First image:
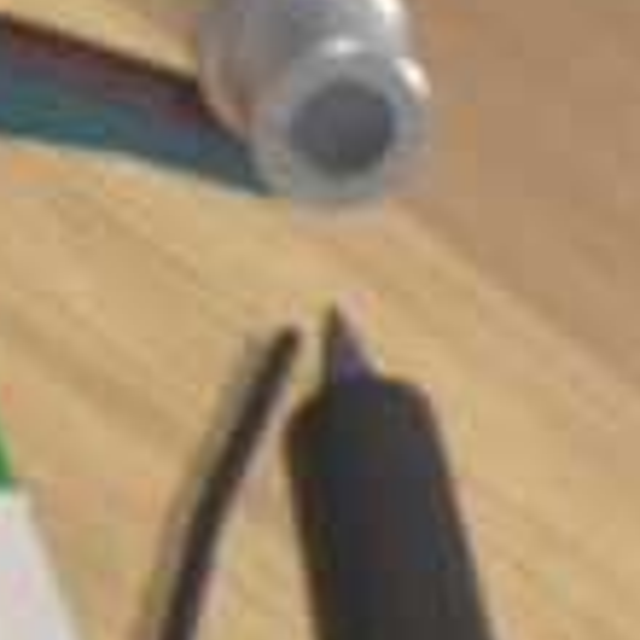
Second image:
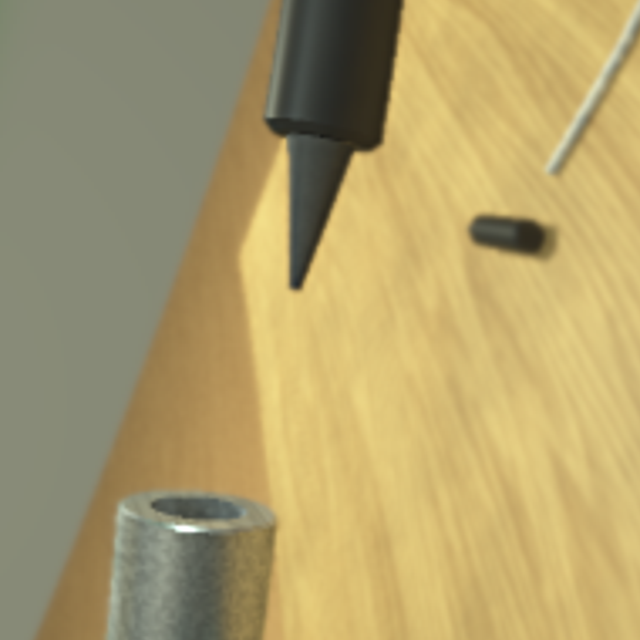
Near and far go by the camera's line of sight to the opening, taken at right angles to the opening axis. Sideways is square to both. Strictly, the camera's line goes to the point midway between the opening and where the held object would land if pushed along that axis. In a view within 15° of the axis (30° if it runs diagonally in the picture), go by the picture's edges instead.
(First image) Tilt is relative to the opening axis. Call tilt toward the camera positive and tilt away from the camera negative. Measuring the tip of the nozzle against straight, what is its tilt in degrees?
+7°
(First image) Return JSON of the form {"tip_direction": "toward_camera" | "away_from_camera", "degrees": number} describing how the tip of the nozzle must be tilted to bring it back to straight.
{"tip_direction": "away_from_camera", "degrees": 7}
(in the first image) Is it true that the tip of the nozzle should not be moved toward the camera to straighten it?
Yes
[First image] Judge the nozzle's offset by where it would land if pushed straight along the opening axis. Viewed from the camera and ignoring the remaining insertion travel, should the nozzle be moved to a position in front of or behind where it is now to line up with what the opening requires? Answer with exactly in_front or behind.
in_front
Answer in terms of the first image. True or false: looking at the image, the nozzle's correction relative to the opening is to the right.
True
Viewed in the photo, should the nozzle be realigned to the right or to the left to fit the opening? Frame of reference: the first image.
Right
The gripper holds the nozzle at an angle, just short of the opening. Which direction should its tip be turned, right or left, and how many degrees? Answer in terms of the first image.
Left, 6 degrees
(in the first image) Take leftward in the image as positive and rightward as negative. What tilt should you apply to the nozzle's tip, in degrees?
6°
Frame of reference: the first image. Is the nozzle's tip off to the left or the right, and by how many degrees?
The right, 6°
